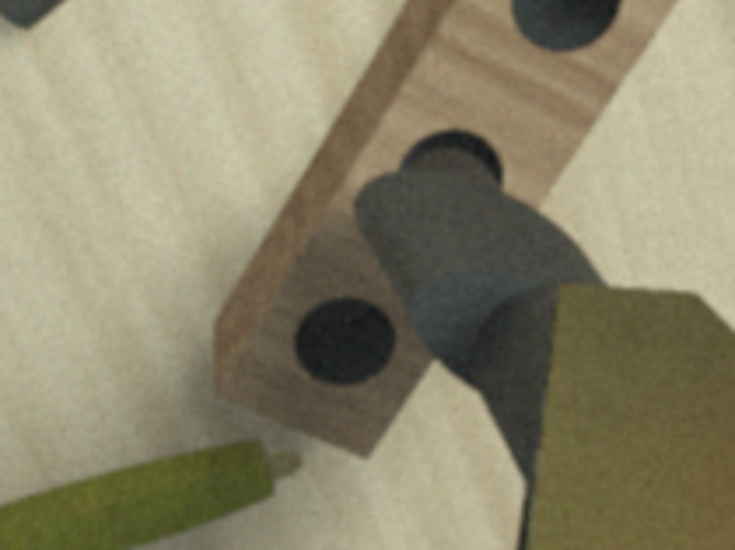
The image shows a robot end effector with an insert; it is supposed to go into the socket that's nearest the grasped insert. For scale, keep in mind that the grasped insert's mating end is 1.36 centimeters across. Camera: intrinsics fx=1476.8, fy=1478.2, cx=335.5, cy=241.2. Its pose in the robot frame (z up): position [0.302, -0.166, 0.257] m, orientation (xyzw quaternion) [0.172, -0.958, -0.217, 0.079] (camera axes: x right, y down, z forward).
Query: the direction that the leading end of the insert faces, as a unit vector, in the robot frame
[0.06, 0.08, -0.99]

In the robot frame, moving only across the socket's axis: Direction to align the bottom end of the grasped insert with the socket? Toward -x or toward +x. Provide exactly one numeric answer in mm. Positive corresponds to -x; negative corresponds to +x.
+2

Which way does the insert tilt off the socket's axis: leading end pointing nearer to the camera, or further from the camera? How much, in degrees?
2° further

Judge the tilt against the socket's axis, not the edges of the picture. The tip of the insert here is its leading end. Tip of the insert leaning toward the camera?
No

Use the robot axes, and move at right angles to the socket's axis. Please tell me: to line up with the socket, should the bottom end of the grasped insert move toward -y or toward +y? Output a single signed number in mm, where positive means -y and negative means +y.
0

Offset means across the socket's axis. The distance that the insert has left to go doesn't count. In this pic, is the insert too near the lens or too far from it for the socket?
Too near

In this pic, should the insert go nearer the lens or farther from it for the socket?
Farther

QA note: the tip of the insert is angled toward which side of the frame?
Left

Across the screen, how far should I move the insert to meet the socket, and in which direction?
1 mm to the right

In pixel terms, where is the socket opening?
(450, 179)

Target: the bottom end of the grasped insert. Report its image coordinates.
(444, 193)

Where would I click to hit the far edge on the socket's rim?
(466, 224)

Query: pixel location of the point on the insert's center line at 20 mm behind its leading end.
(480, 251)

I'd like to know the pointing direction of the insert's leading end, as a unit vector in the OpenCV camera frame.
[-0.16, -0.39, 0.91]

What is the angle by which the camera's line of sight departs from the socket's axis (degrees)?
25

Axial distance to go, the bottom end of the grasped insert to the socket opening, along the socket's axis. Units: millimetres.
7 mm

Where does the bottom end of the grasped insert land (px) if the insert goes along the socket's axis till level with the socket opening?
(437, 172)

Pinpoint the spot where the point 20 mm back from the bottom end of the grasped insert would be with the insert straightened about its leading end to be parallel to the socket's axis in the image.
(466, 260)
